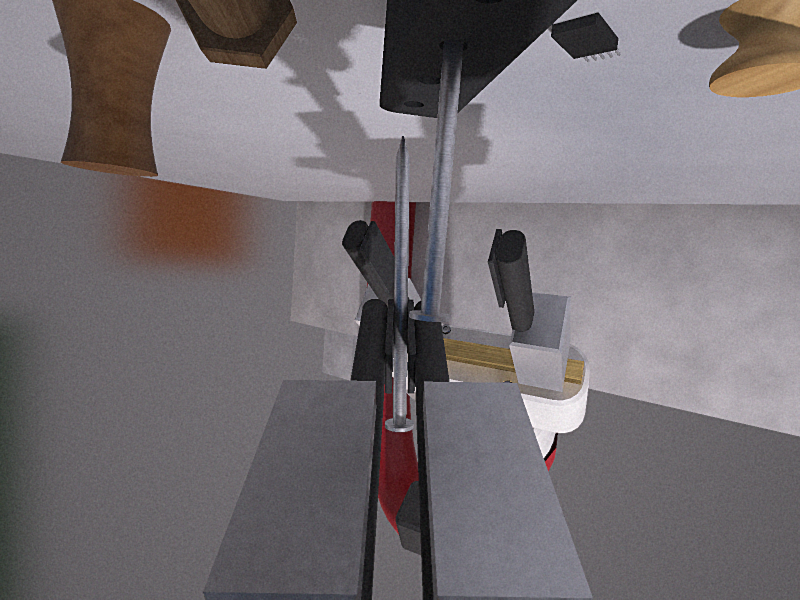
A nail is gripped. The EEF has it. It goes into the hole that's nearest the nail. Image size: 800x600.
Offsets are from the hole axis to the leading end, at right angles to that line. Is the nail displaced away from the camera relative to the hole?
No
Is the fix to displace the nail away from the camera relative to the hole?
Yes
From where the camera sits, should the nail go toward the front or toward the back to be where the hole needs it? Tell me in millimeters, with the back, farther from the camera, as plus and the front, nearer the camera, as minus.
+2.3 mm
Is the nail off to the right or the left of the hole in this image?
The left
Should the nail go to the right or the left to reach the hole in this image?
The right
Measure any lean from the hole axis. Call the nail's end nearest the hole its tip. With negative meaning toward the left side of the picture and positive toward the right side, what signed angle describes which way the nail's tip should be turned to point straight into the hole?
+4°
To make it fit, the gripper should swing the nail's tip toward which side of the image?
Right
